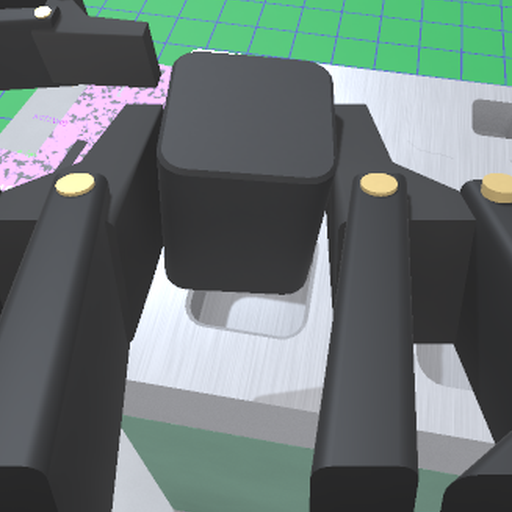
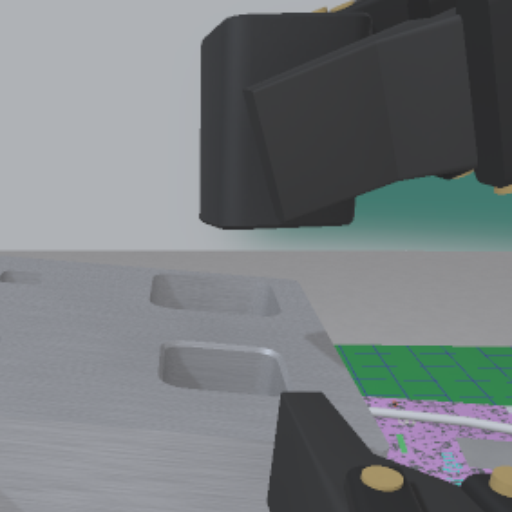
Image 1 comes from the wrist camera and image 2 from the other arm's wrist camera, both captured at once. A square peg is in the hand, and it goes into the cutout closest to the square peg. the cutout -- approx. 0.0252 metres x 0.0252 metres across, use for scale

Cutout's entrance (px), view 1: (253, 274)
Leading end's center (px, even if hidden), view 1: (239, 232)
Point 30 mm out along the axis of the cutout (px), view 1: (244, 207)
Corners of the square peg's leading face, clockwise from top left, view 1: (181, 177), (302, 185), (303, 294), (165, 286)
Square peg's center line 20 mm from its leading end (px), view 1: (246, 164)
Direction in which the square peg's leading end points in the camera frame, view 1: [-0.12, 0.65, 0.75]
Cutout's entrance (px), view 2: (223, 365)
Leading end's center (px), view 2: (271, 223)
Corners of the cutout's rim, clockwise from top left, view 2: (165, 340), (276, 350), (291, 395), (162, 384)
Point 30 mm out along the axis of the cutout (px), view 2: (244, 220)
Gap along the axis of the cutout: 29.8 mm
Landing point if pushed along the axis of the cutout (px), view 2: (248, 367)
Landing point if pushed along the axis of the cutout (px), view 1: (249, 296)

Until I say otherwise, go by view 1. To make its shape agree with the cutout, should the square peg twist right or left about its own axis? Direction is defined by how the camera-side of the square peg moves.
Left

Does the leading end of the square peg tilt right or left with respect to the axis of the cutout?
Left

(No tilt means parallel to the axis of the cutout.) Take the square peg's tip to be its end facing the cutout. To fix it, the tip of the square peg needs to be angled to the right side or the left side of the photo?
It needs to be angled to the right side.

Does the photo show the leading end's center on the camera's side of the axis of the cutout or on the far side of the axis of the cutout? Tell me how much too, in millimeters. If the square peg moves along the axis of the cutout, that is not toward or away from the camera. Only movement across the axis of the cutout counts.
5.0 mm to the camera's side

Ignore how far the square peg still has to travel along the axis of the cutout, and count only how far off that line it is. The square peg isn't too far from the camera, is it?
No, it isn't.

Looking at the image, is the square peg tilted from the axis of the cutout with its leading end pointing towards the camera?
Yes
